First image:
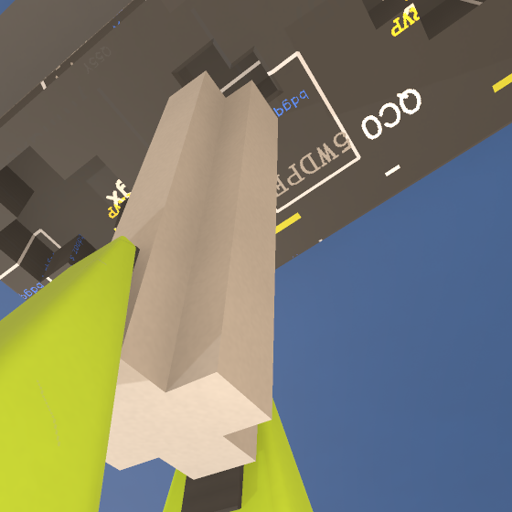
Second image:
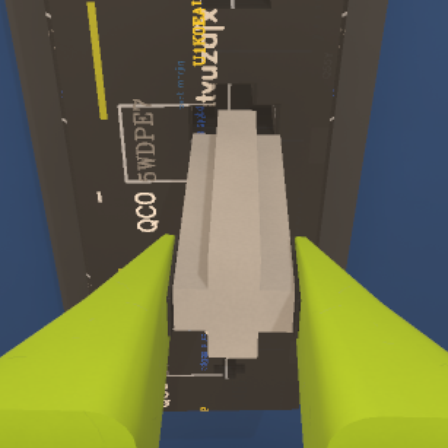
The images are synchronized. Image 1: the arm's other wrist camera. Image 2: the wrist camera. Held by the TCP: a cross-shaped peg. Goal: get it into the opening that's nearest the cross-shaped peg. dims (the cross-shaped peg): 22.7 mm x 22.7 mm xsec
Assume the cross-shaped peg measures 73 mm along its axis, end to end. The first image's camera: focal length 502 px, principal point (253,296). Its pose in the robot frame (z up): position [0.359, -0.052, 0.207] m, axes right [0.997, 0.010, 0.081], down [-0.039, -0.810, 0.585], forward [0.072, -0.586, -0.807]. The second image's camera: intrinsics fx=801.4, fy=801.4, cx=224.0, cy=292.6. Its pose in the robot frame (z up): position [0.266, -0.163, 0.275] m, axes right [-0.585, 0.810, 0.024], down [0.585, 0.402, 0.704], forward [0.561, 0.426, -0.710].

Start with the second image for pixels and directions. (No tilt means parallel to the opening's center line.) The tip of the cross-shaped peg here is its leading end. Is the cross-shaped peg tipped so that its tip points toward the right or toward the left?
Its tip points toward the right.

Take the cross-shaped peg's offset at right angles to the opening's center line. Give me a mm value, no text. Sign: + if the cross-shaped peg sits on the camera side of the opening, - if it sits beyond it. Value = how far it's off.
1.9

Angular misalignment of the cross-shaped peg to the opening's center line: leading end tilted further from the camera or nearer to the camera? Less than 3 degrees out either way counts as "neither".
Further

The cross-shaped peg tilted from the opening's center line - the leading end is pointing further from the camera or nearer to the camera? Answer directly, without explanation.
Further
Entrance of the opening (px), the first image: (225,102)
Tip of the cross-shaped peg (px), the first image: (221,128)
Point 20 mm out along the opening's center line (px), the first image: (229,129)
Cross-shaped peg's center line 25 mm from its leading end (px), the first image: (208,192)
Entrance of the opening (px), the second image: (234,123)
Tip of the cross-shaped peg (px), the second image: (236,151)
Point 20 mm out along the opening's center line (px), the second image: (236,165)
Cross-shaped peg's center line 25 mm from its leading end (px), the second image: (235,195)
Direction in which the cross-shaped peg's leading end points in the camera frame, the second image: [0.02, -0.56, 0.83]
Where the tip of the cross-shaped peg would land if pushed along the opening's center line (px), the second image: (234,117)
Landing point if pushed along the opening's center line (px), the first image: (219,107)
